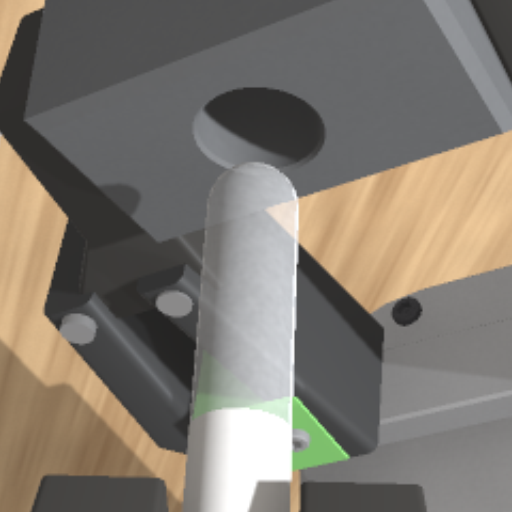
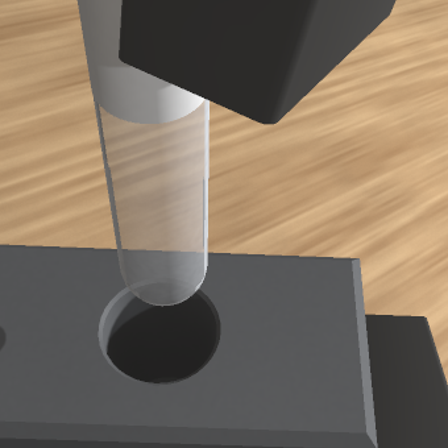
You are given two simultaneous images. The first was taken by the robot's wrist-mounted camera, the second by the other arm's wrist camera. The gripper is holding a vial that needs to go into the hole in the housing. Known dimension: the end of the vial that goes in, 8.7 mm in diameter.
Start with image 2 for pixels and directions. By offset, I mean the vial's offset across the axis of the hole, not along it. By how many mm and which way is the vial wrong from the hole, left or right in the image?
0.9 mm right
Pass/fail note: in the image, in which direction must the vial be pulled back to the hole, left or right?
Left
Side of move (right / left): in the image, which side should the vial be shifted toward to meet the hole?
Left
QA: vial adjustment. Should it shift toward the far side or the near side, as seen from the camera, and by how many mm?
Near side, 1.5 mm
